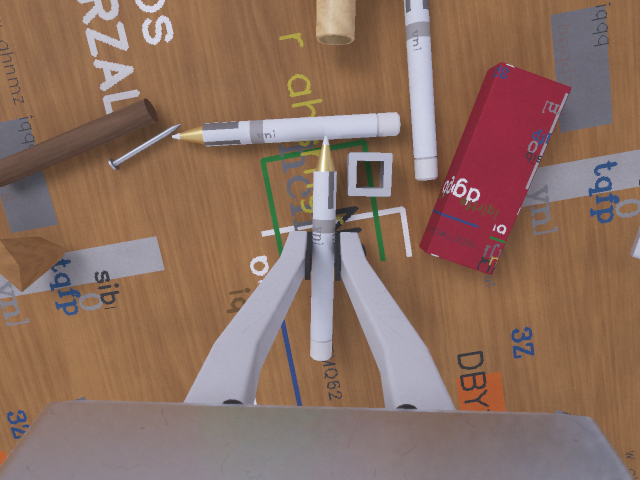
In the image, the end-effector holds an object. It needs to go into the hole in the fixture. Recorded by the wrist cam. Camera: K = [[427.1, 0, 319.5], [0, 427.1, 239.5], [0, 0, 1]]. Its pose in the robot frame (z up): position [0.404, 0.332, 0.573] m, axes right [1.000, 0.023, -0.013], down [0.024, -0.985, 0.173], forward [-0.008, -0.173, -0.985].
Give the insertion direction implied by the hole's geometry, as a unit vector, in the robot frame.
[0.00, 1.00, 0.00]
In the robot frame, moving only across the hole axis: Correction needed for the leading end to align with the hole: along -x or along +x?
+x
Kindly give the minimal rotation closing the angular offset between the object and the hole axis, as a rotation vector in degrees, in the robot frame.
[0, 0, 0]
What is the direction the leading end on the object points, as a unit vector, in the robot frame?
[0.00, 1.00, 0.00]
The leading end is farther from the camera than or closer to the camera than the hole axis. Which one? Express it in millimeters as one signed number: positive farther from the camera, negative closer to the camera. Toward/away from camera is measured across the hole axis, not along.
1.5
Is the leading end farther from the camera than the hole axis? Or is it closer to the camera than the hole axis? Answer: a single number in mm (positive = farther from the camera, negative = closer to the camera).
1.5
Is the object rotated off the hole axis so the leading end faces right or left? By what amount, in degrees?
0°
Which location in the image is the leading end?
(326, 135)
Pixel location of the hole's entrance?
(335, 40)
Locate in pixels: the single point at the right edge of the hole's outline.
(351, 40)
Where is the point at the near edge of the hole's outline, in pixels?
(335, 35)
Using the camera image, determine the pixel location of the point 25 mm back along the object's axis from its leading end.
(324, 193)
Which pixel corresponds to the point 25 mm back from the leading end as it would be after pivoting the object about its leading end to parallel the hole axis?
(324, 193)
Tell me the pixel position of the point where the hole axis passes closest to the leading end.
(332, 135)
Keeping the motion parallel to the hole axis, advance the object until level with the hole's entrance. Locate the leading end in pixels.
(328, 41)
